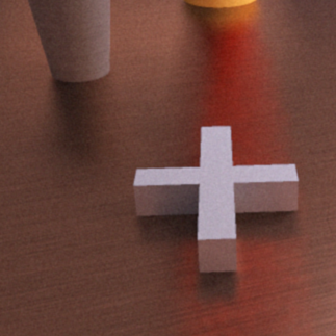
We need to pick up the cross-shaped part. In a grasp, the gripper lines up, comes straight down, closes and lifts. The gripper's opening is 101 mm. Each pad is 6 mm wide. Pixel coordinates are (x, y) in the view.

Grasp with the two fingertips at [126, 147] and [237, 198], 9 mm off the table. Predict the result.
A finger hits the cross-shaped part on the way in.
